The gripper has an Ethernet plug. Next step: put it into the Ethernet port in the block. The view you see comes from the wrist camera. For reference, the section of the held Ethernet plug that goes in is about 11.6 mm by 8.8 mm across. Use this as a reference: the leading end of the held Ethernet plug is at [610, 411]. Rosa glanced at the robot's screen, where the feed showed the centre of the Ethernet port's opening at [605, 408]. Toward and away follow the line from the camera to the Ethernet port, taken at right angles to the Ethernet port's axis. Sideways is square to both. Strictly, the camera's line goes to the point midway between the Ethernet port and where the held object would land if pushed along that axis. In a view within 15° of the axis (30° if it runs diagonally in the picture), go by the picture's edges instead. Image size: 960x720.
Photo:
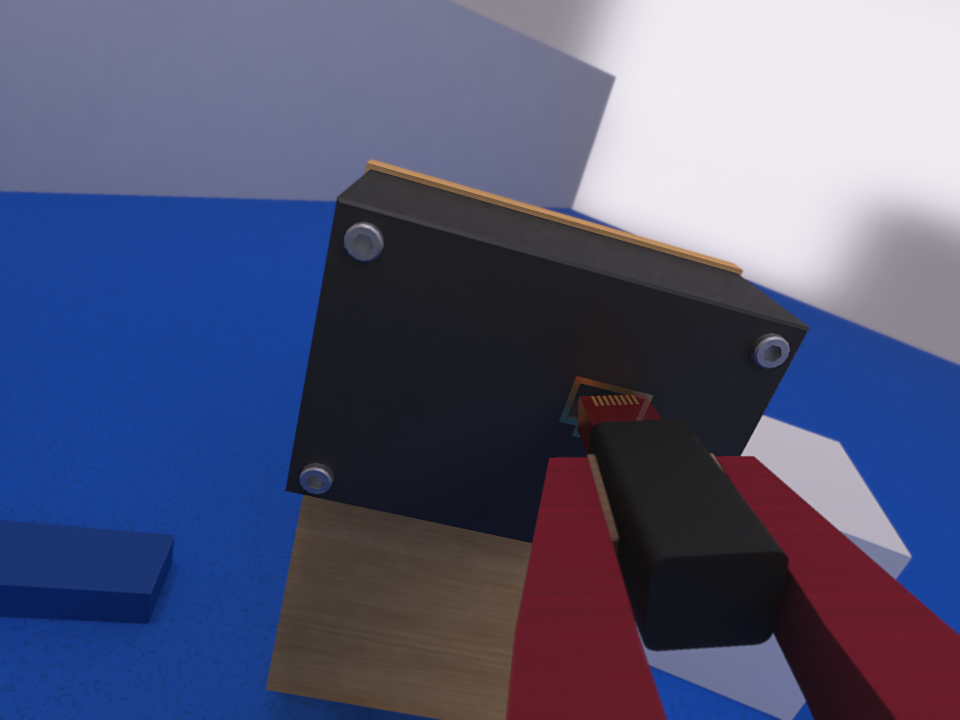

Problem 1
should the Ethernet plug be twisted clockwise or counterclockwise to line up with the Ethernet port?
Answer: clockwise
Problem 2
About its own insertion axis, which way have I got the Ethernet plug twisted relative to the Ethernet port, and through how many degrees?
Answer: Counterclockwise, through 16 degrees.
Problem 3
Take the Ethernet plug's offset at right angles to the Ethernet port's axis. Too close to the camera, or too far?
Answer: Too close.
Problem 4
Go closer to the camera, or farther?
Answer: Farther.
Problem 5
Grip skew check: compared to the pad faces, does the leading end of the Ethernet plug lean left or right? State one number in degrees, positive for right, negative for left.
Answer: -4
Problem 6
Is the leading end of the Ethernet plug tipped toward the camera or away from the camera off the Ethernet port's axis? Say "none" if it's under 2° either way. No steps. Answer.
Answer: none
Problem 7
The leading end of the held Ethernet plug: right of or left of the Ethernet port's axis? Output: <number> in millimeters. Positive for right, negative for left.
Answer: +1
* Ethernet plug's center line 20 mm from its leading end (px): [644, 475]
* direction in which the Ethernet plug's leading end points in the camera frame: [-0.07, -0.38, 0.92]
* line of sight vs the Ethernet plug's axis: 31°
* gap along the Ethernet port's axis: 2 mm
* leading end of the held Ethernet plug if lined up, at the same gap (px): [608, 415]
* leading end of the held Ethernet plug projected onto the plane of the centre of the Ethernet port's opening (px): [607, 404]
